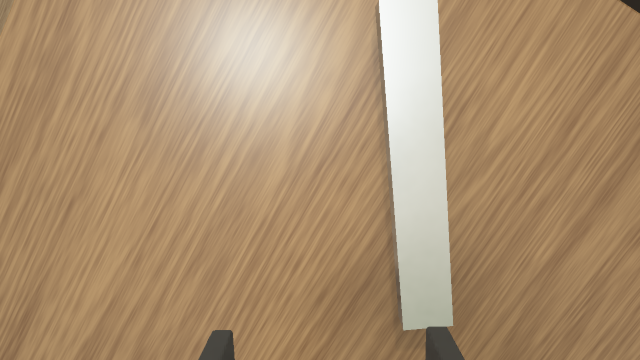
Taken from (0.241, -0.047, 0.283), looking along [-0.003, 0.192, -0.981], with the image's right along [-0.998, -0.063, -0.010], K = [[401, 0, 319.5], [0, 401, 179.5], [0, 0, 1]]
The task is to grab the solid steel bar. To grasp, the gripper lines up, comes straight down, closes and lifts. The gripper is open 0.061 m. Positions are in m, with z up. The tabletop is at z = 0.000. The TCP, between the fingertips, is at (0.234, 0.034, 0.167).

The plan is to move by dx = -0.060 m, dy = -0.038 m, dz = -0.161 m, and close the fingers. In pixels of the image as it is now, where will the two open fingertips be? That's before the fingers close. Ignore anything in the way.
(371, 170) and (459, 168)

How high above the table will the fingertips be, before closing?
0.007 m

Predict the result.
It's held firmly, and lifts cleanly.

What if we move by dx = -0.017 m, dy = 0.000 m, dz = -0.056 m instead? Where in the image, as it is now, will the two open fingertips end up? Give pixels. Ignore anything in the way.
(299, 285) and (432, 283)

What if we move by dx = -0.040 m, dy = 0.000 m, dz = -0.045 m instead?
(349, 299) and (491, 296)

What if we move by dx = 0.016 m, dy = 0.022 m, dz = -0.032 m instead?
(212, 356) and (360, 353)

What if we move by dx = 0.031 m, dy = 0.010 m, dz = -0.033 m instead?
(177, 324) and (326, 322)

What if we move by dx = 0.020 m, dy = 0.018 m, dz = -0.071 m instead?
(225, 299) and (346, 297)

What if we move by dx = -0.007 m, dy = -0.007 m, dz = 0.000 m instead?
(256, 342) and (448, 339)

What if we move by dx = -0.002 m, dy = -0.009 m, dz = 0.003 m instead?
(239, 340) and (437, 336)
